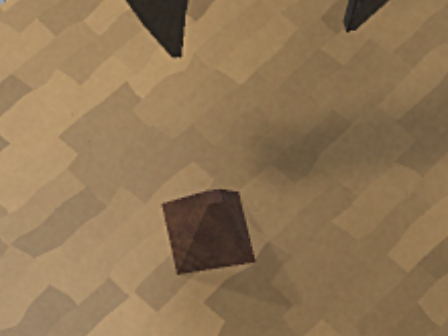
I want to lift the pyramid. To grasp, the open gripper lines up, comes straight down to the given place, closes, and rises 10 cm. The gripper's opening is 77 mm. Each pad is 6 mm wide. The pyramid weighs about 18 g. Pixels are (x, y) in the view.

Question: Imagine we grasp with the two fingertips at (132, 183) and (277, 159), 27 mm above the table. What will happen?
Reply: The fingers miss it, and close on air.
